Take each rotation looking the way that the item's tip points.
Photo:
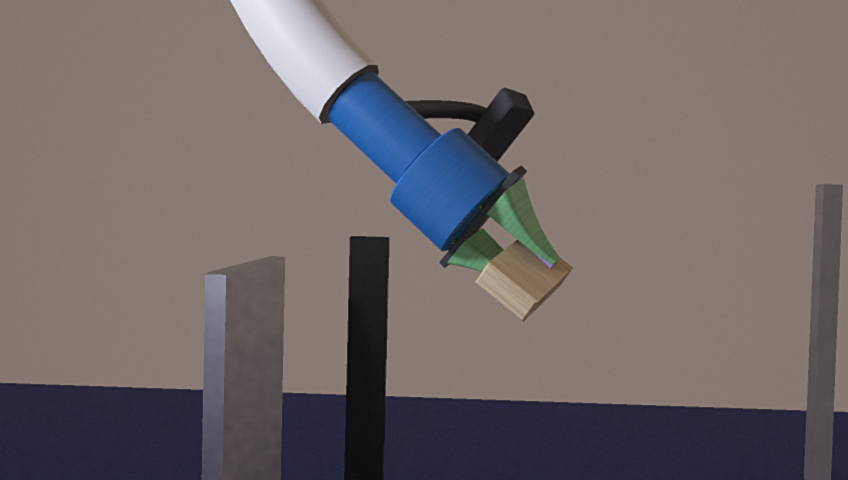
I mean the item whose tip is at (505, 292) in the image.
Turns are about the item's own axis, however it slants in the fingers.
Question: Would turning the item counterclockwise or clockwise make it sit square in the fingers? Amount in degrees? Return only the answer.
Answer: 6° counterclockwise
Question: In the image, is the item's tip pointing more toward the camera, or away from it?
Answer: toward
